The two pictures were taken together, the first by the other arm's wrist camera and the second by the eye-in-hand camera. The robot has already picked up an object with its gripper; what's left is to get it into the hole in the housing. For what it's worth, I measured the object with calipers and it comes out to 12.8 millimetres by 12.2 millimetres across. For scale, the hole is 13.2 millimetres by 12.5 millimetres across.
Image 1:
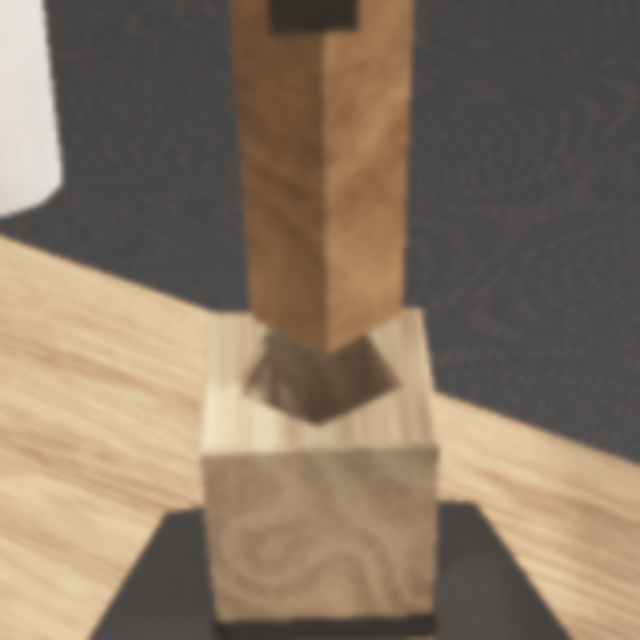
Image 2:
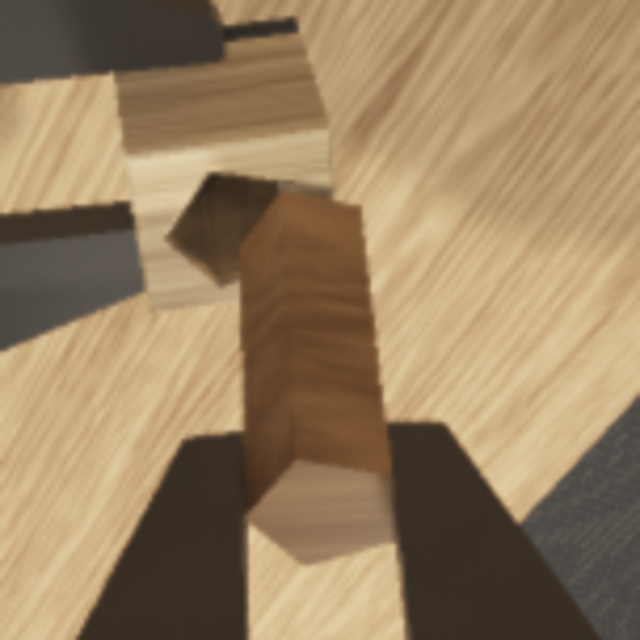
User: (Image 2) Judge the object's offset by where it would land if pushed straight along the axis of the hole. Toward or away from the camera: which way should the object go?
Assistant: Toward the camera
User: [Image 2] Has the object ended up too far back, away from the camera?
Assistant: Yes
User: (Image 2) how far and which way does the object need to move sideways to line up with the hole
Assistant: 6.4 mm left
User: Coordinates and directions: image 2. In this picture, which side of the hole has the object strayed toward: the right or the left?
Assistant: It has strayed toward the right.
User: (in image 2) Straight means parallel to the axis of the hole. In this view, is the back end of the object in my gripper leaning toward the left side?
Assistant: Yes
